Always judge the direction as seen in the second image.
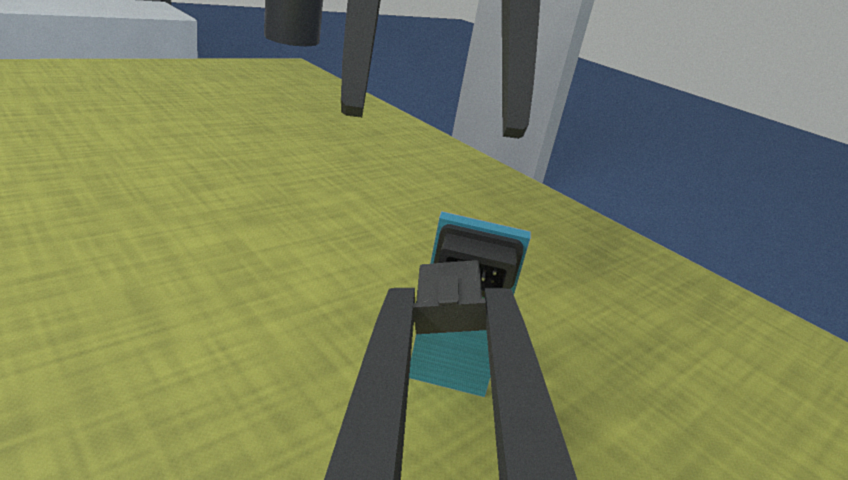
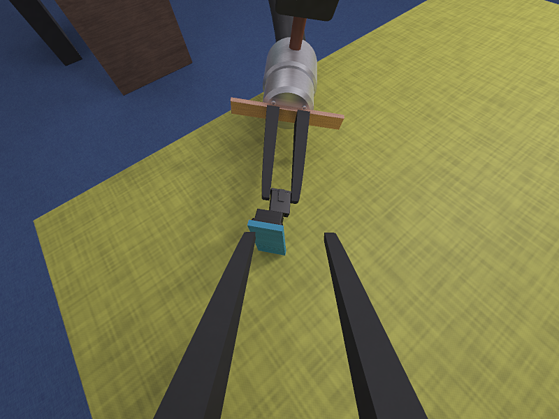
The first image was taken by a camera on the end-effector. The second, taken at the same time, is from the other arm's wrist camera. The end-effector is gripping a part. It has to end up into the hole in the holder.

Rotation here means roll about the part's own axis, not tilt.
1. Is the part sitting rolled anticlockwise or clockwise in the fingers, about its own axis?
clockwise
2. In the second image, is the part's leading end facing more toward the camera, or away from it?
toward
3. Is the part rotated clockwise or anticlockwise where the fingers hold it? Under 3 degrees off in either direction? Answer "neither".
clockwise
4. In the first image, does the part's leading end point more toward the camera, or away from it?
away
